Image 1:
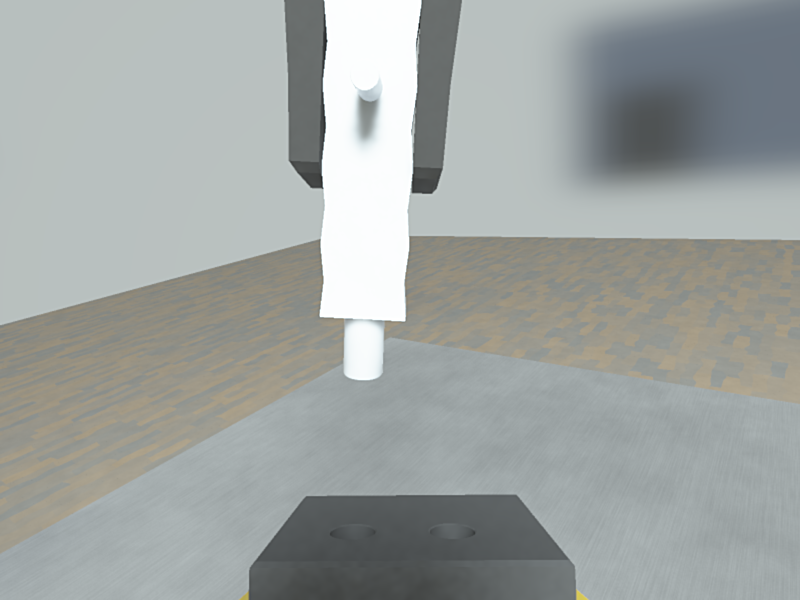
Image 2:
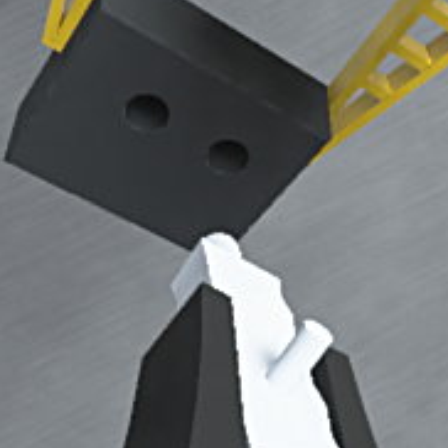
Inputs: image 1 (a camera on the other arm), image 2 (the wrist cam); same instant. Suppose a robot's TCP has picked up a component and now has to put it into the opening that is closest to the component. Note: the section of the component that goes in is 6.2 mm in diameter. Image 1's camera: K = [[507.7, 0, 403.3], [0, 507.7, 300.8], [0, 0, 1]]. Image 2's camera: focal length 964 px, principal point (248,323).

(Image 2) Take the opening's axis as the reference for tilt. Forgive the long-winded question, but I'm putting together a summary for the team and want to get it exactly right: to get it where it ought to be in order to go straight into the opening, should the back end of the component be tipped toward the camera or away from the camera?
Away
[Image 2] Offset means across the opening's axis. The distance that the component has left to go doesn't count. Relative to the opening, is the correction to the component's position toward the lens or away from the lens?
Away from the lens
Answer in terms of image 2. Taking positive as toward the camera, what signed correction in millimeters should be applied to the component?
-1 mm
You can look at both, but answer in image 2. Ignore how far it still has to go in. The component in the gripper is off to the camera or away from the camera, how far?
To the camera, 1 mm.
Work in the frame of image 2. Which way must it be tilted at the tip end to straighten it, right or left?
right
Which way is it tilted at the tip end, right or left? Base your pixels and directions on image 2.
left
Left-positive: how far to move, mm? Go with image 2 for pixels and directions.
-1 mm
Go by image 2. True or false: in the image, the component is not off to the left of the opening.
False
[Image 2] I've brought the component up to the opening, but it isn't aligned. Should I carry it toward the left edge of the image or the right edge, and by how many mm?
The right edge, 1 mm
